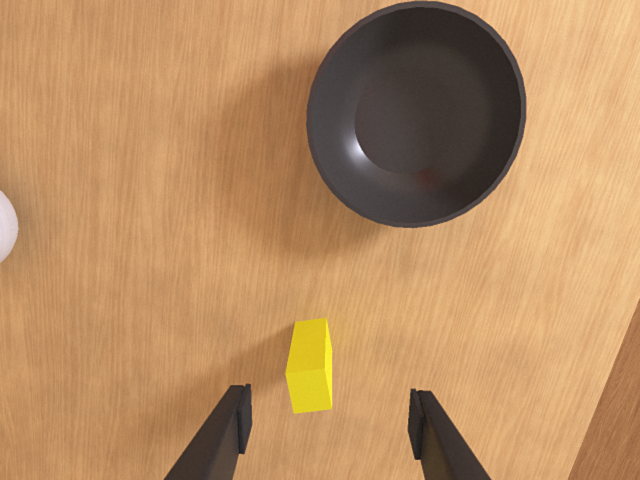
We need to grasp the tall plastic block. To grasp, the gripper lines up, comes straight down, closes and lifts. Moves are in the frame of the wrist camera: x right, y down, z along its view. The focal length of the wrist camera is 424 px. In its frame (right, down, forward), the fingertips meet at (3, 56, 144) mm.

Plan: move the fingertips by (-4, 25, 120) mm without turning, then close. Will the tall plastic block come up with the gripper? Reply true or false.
true

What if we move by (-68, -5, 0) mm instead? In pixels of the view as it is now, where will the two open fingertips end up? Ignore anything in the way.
(50, 388) and (205, 392)

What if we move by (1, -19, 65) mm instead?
(275, 314) and (383, 317)

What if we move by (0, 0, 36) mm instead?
(265, 371) and (390, 374)

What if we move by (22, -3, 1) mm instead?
(315, 394) and (472, 398)
